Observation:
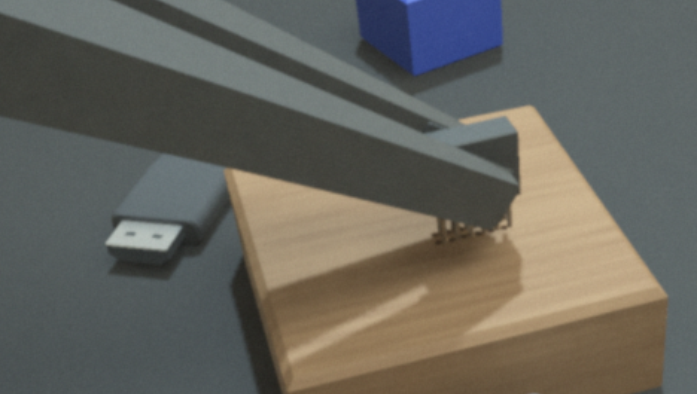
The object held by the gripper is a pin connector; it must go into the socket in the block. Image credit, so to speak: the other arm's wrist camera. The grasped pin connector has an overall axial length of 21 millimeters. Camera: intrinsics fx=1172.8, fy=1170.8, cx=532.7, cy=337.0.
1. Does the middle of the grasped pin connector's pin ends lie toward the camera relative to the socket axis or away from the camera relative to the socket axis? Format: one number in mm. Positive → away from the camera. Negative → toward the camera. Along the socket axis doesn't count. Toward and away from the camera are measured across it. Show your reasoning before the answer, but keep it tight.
Tip at [475, 230], socket at [469, 230]
Gap along the axis ≈ 2.8 mm
Pushed straight in, it lands at [476, 242]
Its miss has a component of 11.8 px toward the camera
Scale that way ≈ 3.16 px/mm
Offset = 11.8 / 3.16 = 3.7 mm
So: -3.7
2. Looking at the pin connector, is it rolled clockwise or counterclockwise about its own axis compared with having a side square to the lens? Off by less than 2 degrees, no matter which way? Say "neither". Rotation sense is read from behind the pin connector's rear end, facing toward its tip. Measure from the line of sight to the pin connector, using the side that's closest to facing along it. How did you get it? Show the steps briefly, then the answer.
Across its tip, its midline runs from [442, 238] to [507, 222]
Square to the camera, that would run from [441, 232] to [509, 227]
So it's rolled about 17° counterclockwise
So: Counterclockwise
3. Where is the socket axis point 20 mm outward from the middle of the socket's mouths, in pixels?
[462, 139]
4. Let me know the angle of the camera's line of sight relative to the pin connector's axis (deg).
55 degrees
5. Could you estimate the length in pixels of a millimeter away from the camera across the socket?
3.1
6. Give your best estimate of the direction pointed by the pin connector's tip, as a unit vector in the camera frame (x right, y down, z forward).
[0.03, 0.76, 0.65]
